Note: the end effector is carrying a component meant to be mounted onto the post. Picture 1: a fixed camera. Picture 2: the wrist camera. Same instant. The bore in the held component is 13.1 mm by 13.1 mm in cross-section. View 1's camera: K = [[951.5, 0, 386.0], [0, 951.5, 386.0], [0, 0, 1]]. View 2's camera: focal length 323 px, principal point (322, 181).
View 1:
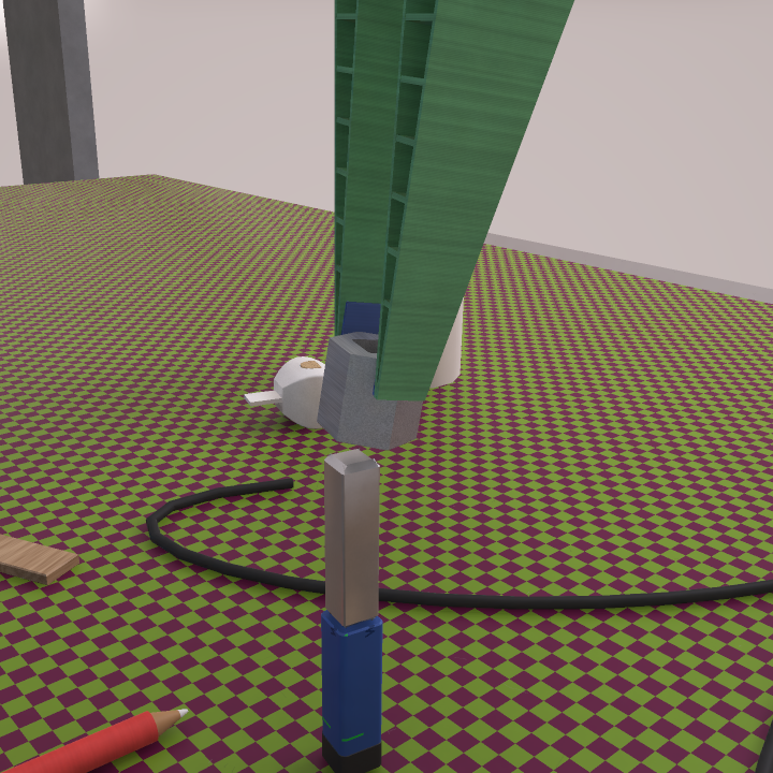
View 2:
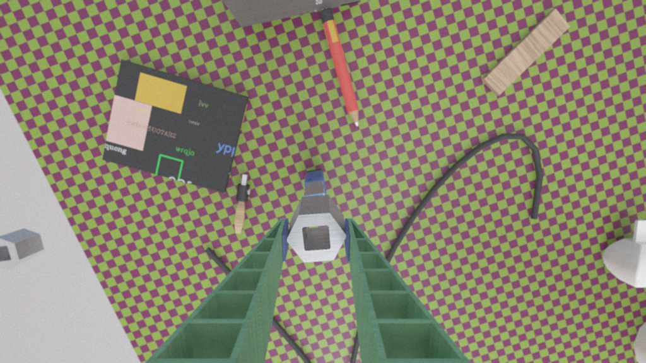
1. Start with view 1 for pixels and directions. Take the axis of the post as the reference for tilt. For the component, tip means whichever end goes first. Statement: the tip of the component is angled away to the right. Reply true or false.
false
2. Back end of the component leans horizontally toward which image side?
Right
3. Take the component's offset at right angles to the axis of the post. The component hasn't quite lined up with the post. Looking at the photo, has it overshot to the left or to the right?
It has overshot to the right.
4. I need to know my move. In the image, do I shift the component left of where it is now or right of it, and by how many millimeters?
Left of it, 4.3 mm
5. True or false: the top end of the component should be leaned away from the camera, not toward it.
False
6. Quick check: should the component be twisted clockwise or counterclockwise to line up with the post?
counterclockwise
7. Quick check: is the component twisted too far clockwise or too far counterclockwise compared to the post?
clockwise
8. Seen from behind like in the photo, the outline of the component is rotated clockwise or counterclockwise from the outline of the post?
clockwise
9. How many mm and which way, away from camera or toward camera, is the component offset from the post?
2.6 mm away from the camera.
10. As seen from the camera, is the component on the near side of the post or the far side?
far
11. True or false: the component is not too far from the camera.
False
